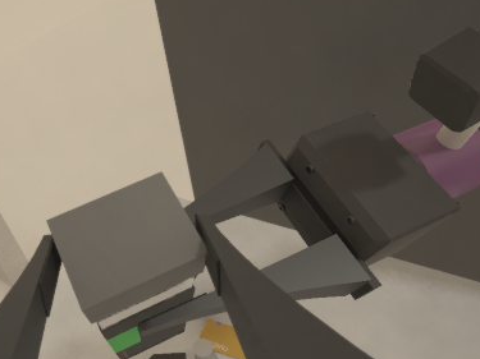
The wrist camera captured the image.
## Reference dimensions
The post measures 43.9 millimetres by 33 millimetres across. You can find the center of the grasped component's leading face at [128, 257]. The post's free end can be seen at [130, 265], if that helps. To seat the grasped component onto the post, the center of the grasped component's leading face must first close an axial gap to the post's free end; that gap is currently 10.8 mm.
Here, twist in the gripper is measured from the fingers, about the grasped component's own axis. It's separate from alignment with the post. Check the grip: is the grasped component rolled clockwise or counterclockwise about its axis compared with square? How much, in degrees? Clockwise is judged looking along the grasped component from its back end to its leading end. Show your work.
Across its leading end, its midline runs from [74, 281] to [181, 233]
Square in the fingers, that would run from [70, 264] to [187, 249]
So it's rolled about 18° counterclockwise
Answer: 18° counterclockwise

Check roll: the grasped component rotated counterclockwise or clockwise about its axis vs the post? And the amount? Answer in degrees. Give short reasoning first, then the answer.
Across its leading end, its midline runs from [74, 281] to [181, 233]
Matched to the post, that would run from [74, 281] to [181, 233]
So it's rolled about 0°
Answer: 0°

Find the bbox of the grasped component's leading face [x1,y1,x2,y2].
[59, 198, 203, 324]

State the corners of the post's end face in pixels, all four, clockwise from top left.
[70, 253], [159, 214], [194, 277], [98, 322]

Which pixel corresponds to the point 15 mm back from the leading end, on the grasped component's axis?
[126, 243]

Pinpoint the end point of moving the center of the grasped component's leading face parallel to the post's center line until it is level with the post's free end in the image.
[130, 265]
